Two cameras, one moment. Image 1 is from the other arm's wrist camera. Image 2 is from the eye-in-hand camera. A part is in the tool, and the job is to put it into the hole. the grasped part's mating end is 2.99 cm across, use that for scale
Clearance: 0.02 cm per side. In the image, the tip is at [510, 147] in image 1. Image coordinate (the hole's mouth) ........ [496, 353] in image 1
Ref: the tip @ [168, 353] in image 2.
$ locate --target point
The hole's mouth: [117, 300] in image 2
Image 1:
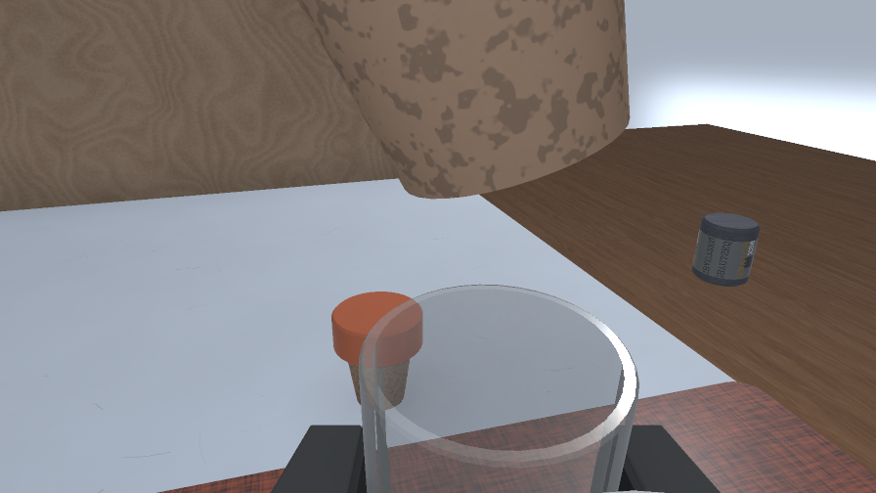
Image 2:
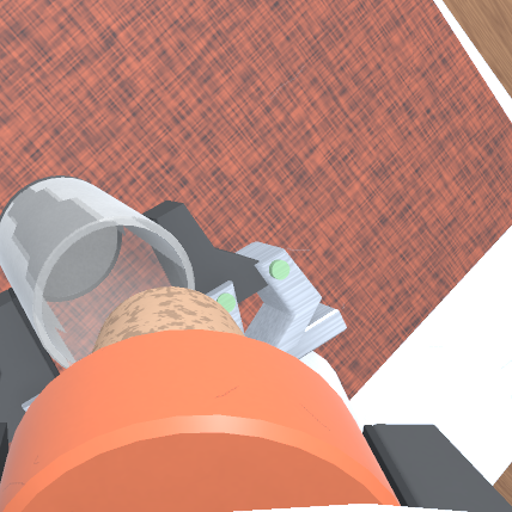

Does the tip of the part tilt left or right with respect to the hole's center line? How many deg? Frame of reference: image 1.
Right, 20°
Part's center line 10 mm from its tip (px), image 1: [481, 49]
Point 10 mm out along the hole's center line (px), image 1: [500, 283]
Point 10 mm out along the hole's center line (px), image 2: [134, 318]
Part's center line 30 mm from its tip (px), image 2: [185, 487]
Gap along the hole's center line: 26.0 mm
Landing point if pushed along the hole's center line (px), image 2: [117, 299]
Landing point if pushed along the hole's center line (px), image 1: [496, 352]
